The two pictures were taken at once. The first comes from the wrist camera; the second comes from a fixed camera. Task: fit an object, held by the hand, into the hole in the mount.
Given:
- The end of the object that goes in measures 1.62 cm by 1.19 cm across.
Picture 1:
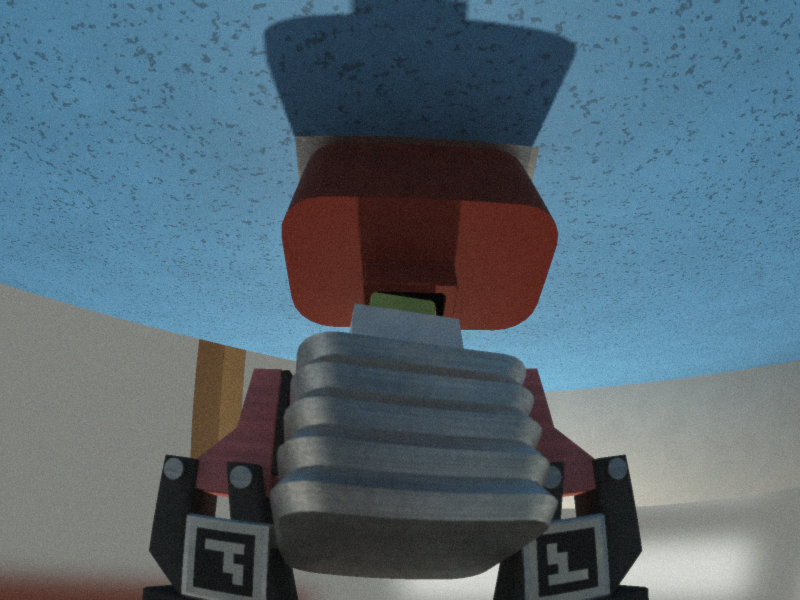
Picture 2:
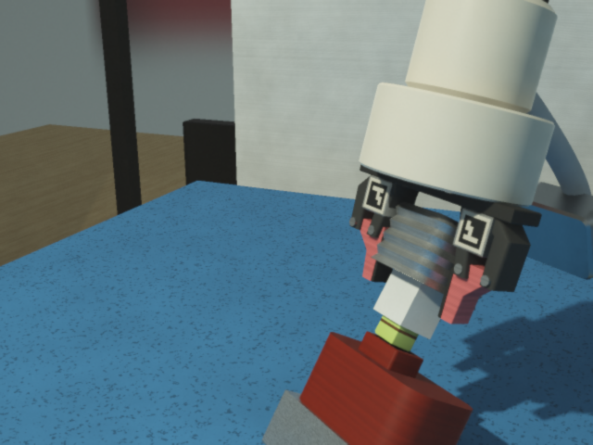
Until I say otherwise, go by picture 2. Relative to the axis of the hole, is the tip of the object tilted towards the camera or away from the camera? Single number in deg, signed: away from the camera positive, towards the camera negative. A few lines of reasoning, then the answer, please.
If it were straight, the object would be seen about 84° from end-on
It's seen about 85° from end-on
Its rear end leans 85 - 84 = 1° away from the camera, so its tip points towards the camera
=> -1

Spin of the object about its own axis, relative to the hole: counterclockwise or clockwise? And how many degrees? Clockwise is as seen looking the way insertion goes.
9° clockwise

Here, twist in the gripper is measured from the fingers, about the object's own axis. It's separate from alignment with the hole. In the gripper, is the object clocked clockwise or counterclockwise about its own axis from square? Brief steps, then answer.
Across its tip, its midline runs from [382, 337] to [400, 346]
Square in the fingers, that would run from [384, 338] to [399, 345]
So it's rolled about 11° clockwise
=> clockwise

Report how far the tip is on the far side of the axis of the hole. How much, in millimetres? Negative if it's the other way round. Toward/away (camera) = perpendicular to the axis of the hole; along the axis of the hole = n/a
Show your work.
Picture 2: tip at [391, 342], hole at [395, 345]
Picture 1: tip at [399, 313], hole at [409, 312]
Let g be the gap along the axis, d the offset away from picture 2's camera, and s the offset to the right in picture 2
s ≈ -1.9 mm
In picture 2 it looks 0.6 mm out along the axis: 0.99 g + 0.11 d = 0.6
In picture 1 it looks 0.2 mm out along the axis: 0.7 g - 0.56 d - 0.45 s = 0.2
Solving: g = 0.4 mm, d = 1.7 mm
=> +1.7

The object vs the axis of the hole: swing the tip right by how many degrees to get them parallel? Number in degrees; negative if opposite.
+2

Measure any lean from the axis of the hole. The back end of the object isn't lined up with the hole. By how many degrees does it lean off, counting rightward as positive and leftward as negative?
+2°

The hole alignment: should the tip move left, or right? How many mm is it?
1.9 mm right
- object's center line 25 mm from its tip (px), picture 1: [400, 389]
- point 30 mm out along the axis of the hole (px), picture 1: [412, 410]
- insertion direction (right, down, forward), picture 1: [0.00, -0.69, 0.72]
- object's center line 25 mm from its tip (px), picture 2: [416, 294]
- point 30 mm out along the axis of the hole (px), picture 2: [422, 286]
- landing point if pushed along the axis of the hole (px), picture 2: [391, 342]
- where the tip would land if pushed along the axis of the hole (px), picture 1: [399, 311]

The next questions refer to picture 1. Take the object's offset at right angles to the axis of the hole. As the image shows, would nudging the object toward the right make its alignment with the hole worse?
No
